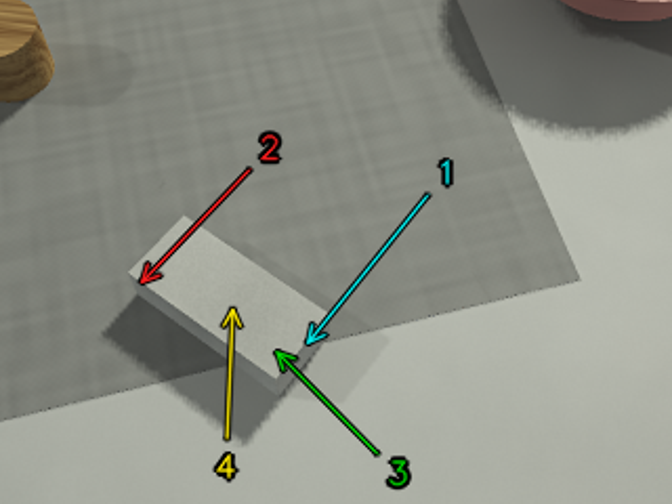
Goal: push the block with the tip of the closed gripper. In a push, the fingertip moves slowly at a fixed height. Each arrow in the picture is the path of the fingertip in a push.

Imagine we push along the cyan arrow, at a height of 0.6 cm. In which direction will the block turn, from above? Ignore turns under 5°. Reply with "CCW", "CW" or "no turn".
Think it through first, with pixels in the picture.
The push goes from (427, 195) to (308, 342).
In the picture, it goes mostly down.
The center of mass is at (230, 303).
The push's line passes right of the center of mass.
Pushing down, right of the center of mass, turns it clockwise.
Answer: CW
